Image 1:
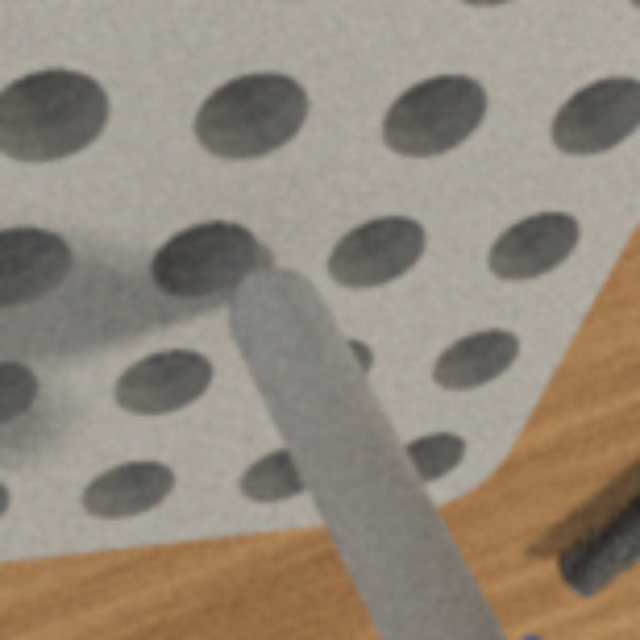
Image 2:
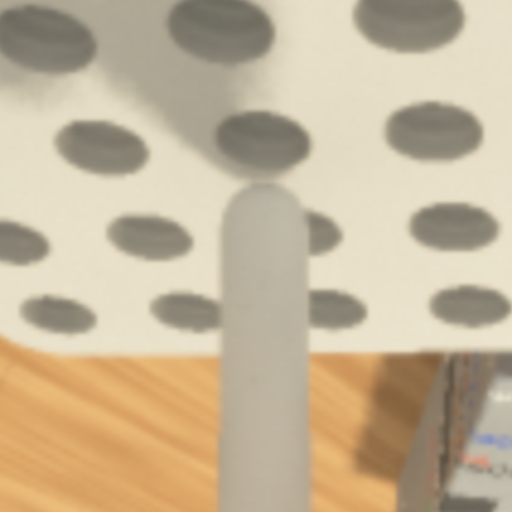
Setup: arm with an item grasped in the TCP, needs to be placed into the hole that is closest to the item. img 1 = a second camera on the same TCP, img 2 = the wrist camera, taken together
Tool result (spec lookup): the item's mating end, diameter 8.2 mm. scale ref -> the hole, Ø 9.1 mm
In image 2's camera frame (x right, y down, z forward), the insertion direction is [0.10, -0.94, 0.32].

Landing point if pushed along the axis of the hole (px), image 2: [266, 168]
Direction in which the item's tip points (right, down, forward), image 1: [-0.42, -0.76, 0.49]
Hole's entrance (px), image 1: [204, 260]
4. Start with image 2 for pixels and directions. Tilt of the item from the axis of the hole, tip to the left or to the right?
Left
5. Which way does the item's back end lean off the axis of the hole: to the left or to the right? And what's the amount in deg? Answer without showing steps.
Right, 6 degrees
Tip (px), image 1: [260, 284]
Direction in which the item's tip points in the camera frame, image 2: [0.00, -0.94, 0.33]
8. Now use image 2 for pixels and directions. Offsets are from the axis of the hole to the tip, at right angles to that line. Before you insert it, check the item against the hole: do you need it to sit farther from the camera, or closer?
Closer
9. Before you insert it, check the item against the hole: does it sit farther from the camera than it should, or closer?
Farther
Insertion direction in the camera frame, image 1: [-0.37, -0.82, 0.43]
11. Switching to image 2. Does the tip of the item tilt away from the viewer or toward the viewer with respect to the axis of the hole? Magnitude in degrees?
Away, 1 degree
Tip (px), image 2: [264, 190]
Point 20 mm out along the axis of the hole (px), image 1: [281, 451]
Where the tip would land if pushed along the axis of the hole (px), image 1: [251, 263]
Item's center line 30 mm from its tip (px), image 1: [400, 554]
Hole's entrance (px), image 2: [263, 141]
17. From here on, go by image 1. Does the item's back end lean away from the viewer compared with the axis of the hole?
No
